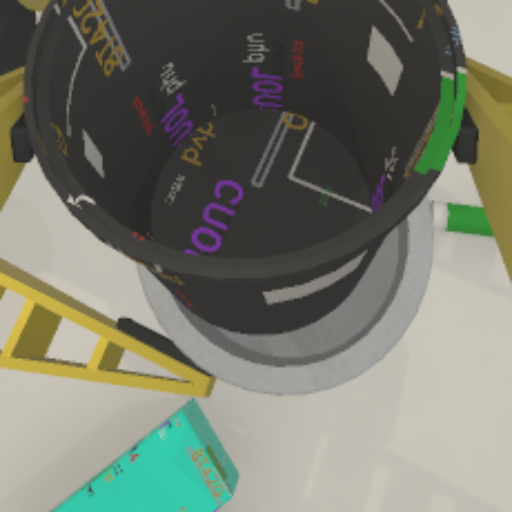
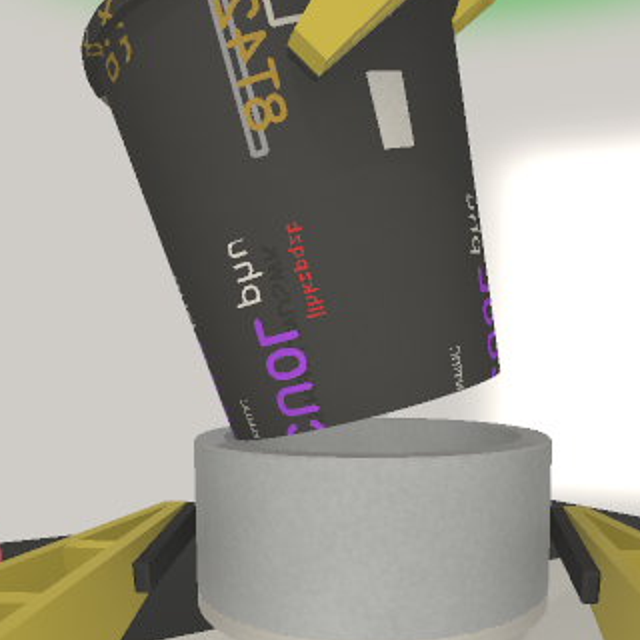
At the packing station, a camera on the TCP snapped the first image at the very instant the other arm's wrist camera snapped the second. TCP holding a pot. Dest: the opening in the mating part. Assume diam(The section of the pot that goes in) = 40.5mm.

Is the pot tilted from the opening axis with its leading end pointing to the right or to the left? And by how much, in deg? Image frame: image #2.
Right, 14°
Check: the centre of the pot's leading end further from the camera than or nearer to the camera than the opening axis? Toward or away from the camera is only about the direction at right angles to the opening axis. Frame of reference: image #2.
Nearer
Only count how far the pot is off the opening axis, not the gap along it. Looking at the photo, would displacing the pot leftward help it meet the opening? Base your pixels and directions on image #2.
No
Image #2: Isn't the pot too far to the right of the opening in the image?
No
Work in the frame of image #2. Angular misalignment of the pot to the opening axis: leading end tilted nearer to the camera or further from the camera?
Further
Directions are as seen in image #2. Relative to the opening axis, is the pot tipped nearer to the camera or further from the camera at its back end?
Nearer
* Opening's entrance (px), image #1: [279, 224]
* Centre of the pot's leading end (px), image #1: [260, 210]
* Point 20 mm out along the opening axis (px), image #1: [271, 212]
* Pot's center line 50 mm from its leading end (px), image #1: [241, 63]
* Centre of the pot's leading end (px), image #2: [366, 401]
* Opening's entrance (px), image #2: [372, 432]
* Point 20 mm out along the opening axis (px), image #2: [372, 303]
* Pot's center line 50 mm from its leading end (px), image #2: [280, 60]
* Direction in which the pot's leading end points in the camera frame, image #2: [0.24, 0.96, 0.12]
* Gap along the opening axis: 5 mm
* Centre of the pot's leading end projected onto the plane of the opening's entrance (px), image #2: [366, 435]
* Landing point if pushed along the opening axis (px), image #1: [262, 213]
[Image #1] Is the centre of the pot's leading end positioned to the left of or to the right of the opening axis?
Left
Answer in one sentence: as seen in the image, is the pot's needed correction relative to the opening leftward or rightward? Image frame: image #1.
Its needed correction is rightward.
